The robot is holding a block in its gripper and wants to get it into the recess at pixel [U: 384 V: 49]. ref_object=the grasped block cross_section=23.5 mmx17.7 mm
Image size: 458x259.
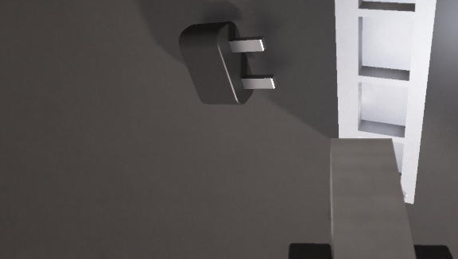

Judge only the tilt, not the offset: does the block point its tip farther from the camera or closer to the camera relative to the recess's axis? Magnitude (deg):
4° closer

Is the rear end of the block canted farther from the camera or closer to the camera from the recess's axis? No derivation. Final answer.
Farther

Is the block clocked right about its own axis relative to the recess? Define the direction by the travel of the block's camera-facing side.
Yes

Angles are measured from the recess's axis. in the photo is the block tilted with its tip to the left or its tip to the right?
left

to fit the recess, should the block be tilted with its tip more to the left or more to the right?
right

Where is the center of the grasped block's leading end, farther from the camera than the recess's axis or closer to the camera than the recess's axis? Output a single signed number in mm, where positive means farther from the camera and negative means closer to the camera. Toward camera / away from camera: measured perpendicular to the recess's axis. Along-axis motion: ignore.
15

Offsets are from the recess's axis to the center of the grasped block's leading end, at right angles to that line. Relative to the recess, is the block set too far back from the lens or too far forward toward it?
Too far back from the lens, 15 mm.
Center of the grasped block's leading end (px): (359, 163)
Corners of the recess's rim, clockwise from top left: (358, 16), (414, 19), (409, 81), (358, 75)
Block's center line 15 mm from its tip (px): (363, 207)
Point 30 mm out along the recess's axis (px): (370, 91)
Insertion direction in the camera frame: [0.33, -0.50, 0.80]
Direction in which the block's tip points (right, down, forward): [0.04, -0.61, 0.79]
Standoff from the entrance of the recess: 48 mm
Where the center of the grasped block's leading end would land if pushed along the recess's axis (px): (382, 82)
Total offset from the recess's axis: 15 mm
